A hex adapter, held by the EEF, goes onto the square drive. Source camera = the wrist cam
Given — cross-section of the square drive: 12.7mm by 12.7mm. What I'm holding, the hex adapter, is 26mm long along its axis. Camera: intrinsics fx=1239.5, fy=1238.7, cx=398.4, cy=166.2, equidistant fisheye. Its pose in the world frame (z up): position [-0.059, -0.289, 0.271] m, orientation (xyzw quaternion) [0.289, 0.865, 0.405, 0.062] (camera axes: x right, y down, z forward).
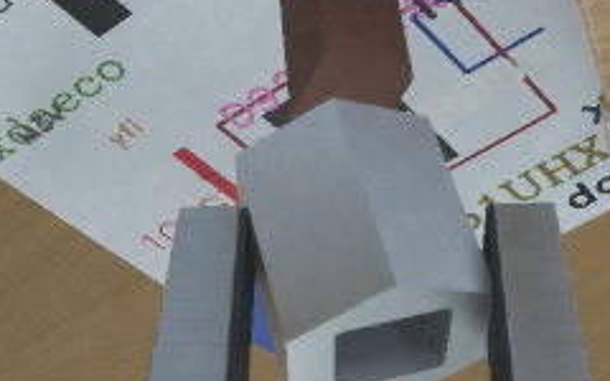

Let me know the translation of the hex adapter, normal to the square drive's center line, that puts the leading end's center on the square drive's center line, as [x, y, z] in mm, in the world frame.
[-2.2, 3.3, 0.0]
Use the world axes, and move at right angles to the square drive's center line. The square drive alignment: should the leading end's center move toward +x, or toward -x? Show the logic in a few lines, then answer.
Move to the right ≈ 3.6 mm, along [-0.86, 0.51, 0.00]
Move further from the camera ≈ 1.7 mm, along [0.51, 0.86, 0.00]
x: 3.6 × -0.86 + 1.7 × 0.51 = -2.2 mm
=> -x
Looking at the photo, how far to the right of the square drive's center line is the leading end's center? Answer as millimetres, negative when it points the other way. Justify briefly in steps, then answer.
Leading end at [331, 169], square drive at [351, 98]
Gap along the axis ≈ 13.4 mm
Pushed straight on, it lands at [322, 92]
Its miss has a component of 27.9 px to the left
Scale that way ≈ 7.77 px/mm
Offset = 27.9 / 7.77 = 3.6 mm
=> -3.6
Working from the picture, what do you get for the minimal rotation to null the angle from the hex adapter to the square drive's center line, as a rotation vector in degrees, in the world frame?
[9, 5, 0]
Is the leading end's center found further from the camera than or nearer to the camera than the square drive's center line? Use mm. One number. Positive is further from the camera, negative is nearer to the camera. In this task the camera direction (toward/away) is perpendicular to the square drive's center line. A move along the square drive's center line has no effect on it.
-1.7
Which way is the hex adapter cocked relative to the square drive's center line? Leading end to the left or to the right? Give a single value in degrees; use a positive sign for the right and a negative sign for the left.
-9
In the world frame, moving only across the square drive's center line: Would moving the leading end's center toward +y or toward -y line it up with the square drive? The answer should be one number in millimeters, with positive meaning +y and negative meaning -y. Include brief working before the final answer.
Move to the right ≈ 3.6 mm, along [-0.86, 0.51, 0.00]
Move further from the camera ≈ 1.7 mm, along [0.51, 0.86, 0.00]
y: 3.6 × 0.51 + 1.7 × 0.86 = 3.3 mm
=> 3.3
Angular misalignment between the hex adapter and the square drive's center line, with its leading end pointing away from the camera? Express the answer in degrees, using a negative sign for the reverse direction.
-5
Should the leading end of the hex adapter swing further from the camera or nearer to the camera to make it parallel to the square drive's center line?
further
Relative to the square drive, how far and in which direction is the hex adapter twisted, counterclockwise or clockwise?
It's twisted 23° counterclockwise.
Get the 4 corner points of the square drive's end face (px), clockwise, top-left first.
[324, 52], [416, 74], [376, 140], [288, 120]
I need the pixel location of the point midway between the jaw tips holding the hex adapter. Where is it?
[367, 239]
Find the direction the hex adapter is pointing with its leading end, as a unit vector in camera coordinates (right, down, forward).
[-0.28, -0.76, 0.58]
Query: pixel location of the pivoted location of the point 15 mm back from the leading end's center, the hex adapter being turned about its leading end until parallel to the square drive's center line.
[343, 267]
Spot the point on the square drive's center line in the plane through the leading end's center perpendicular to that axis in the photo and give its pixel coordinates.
[362, 174]
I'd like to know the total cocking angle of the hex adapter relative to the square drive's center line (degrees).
10
